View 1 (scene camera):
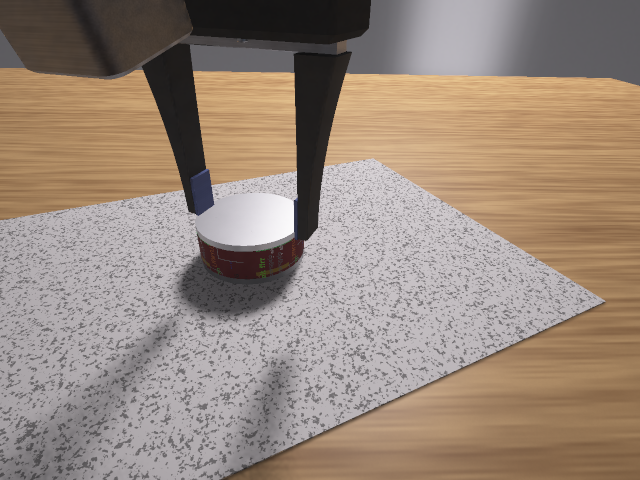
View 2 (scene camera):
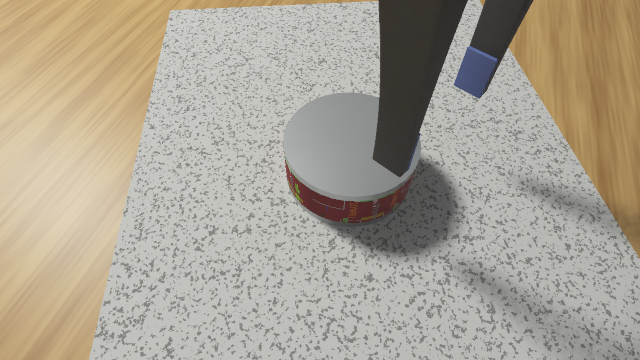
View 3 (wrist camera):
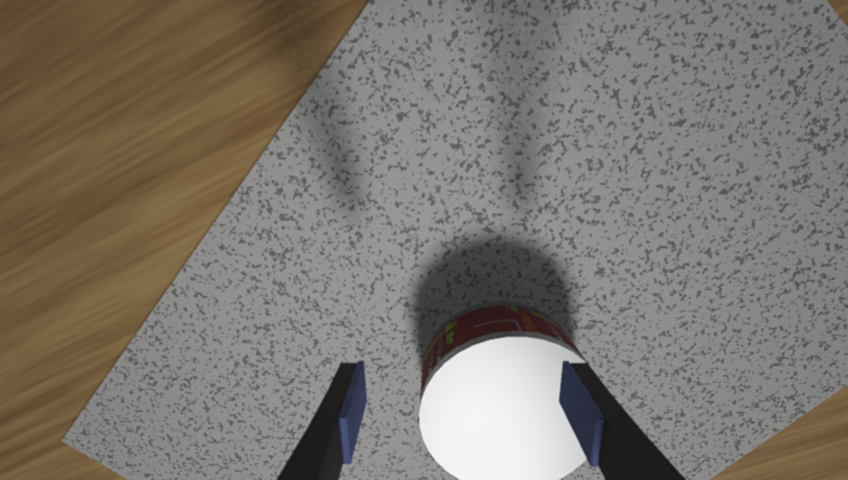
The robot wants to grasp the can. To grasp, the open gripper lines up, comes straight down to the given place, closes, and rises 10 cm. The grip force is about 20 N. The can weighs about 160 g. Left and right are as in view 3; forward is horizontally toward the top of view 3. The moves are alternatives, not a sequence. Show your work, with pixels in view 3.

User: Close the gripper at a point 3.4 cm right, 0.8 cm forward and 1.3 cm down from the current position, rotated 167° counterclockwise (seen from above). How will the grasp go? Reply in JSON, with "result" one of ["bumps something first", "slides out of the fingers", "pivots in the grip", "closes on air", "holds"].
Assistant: Open fingertips: (457, 326) and (631, 361)
Their height above the table: 4.3 cm
Way in: clear.
Between the pads: nothing. They close 0.8 cm short of it.
Answer: {"result": "closes on air"}

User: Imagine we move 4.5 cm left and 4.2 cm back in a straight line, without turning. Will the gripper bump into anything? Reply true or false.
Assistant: Path of the gripper's tip: (462, 380) to (348, 466)
Height above the table: 5.6 cm to 5.6 cm
Nothing is in the way.
Answer: false
